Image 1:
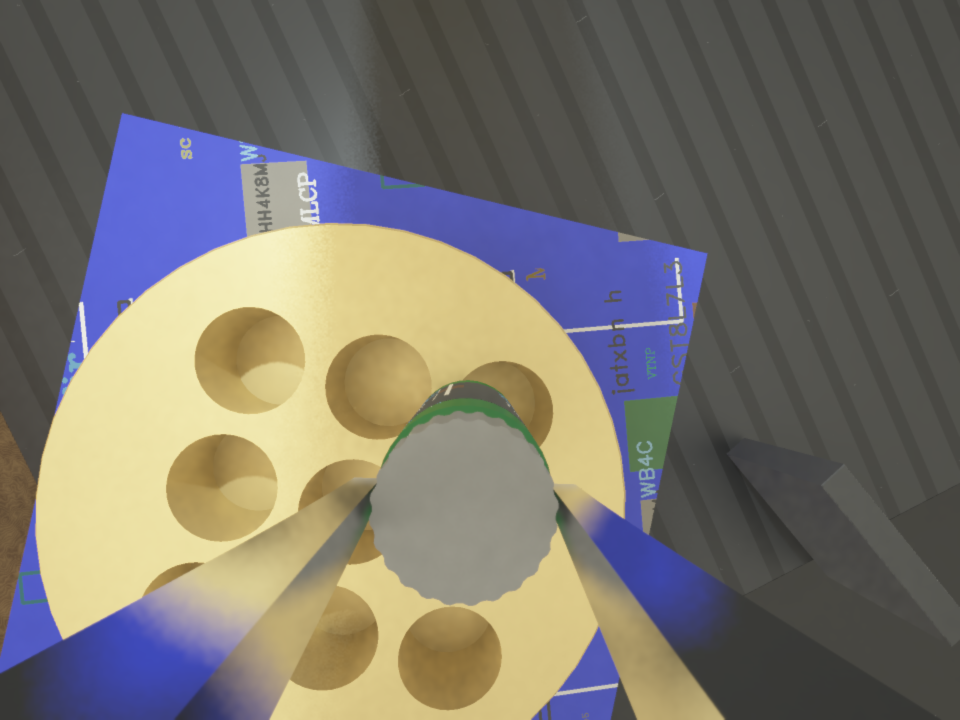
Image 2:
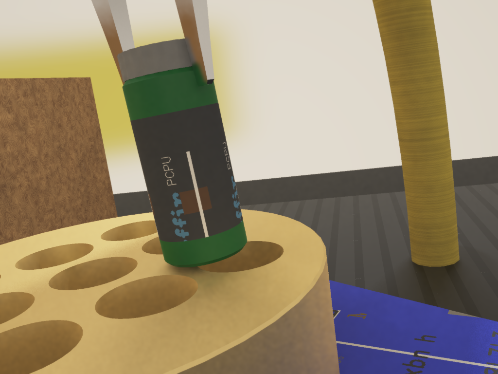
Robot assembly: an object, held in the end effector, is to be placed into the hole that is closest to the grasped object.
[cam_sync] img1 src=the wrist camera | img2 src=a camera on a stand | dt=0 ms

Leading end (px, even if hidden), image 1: [467, 430]
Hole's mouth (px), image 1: [502, 412]
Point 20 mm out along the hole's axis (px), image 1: [508, 418]
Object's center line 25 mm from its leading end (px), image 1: [466, 442]
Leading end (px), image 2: [206, 252]
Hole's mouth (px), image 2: [239, 255]
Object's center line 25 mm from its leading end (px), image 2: [195, 204]
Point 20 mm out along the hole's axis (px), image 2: [233, 216]
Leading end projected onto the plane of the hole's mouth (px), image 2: [207, 257]
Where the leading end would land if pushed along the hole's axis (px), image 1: [466, 429]

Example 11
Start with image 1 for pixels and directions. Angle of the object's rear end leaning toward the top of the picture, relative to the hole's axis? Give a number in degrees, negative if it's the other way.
-2

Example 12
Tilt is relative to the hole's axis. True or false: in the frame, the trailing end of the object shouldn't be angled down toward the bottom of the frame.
True

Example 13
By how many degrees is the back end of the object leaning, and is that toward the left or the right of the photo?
3°, toward the left.

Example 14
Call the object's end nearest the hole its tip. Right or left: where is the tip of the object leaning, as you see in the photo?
right

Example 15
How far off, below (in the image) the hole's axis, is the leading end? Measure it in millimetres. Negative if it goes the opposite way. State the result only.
7.0

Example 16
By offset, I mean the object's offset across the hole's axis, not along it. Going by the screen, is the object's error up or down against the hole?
The error is down on the screen.
